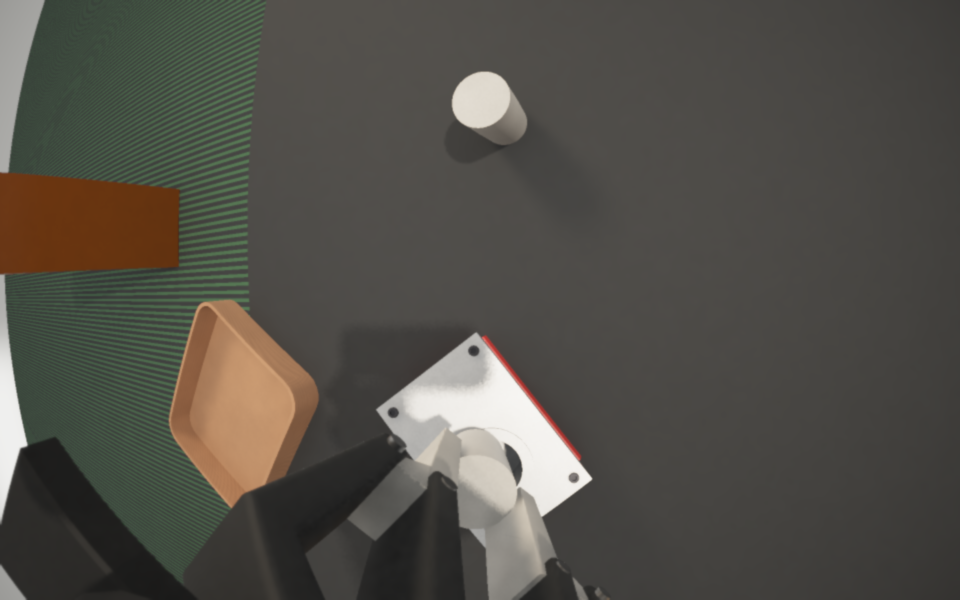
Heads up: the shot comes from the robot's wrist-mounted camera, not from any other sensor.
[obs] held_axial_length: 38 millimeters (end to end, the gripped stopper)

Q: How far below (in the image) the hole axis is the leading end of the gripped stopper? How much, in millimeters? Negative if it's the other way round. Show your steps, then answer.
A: Tip at (475, 456), hole at (491, 469)
Gap along the axis ≈ 3.4 mm
Pushed straight in, it lands at (475, 454)
Its miss has a component of 15.0 px up in the image
Scale that way ≈ 2.33 px/mm
Offset = 15.0 / 2.33 = 6.4 mm
So: -6.4
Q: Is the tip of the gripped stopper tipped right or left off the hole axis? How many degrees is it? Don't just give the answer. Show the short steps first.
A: Tip at (475, 456)
30 mm back along its center line: (475, 484)
If it were straight, that would be at (467, 472)
The difference has a component of 7.6 px right
At about 2.94 px/mm, that's 7.6 / 2.94 = 2.6 mm
Its tail end leans asin(2.6 / 30) = 5° that way, so its tip points left
So: left, 5 deg
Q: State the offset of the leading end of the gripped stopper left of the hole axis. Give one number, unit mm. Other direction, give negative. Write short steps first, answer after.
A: Tip at (475, 456), hole at (491, 469)
Gap along the axis ≈ 3.4 mm
Pushed straight in, it lands at (475, 454)
Its miss has a component of 15.7 px left
Scale that way ≈ 2.43 px/mm
Offset = 15.7 / 2.43 = 6.5 mm
So: 6.5
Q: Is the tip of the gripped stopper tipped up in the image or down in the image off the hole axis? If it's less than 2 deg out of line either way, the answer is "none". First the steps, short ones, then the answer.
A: Tip at (475, 456)
30 mm back along its center line: (475, 484)
If it were straight, that would be at (467, 472)
The difference has a component of 11.2 px down in the image
At about 2.79 px/mm, that's 11.2 / 2.79 = 4.0 mm
Its tail end leans asin(4.0 / 30) = 8° that way, so its tip points up in the image
So: up
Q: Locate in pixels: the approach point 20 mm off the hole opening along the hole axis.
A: (488, 481)
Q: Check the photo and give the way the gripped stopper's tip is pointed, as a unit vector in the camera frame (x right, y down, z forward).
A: [-0.01, 0.01, 1.00]
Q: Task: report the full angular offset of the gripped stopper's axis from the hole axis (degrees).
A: 9 deg
